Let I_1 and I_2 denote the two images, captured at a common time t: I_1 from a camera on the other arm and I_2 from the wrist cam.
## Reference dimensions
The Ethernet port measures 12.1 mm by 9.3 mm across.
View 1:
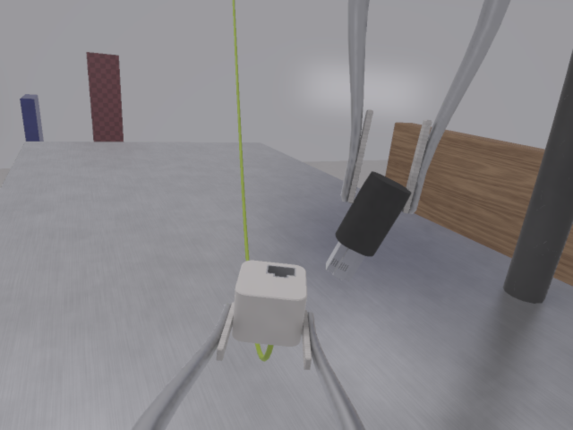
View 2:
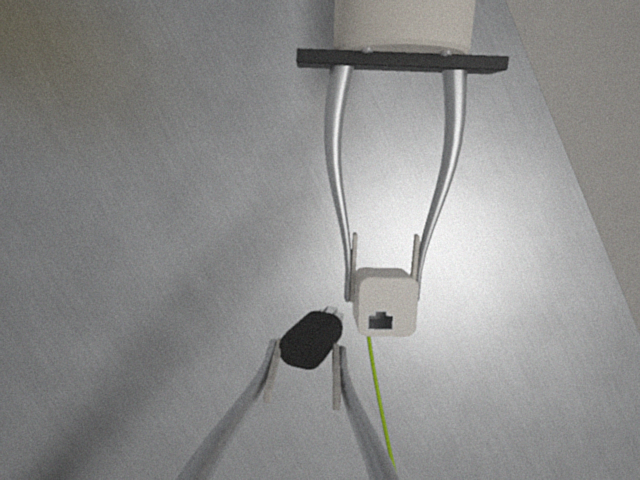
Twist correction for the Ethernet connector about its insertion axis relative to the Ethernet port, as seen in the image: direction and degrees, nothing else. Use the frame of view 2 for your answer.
counterclockwise 4°
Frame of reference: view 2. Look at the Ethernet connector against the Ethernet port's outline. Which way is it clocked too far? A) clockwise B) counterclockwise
A
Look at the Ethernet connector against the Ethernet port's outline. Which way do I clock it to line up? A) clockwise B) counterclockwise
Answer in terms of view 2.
B
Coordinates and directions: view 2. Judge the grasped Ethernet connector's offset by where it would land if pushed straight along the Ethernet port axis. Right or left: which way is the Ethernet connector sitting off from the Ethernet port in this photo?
left
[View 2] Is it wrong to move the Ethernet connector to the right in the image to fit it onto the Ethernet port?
No
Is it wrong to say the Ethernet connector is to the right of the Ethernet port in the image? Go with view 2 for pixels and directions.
Yes
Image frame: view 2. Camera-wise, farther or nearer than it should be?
Nearer
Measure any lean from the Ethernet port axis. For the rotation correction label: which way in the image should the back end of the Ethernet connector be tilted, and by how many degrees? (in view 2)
Right, 17°
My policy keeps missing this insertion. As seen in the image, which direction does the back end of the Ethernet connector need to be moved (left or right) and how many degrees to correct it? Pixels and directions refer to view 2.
Right, 17 degrees
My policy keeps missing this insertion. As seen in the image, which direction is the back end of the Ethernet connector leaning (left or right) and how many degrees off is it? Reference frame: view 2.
Left, 17 degrees
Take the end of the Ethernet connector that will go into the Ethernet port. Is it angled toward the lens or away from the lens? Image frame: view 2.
Away from the lens
